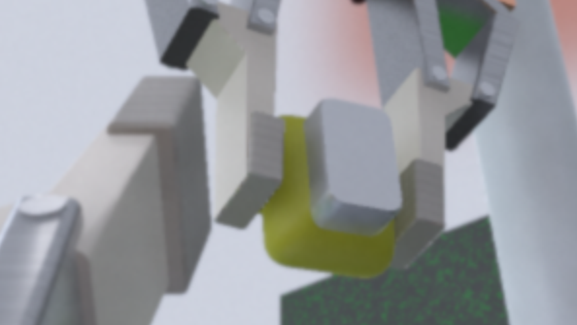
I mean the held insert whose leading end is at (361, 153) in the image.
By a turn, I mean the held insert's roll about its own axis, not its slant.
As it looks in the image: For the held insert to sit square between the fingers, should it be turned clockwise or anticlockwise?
clockwise
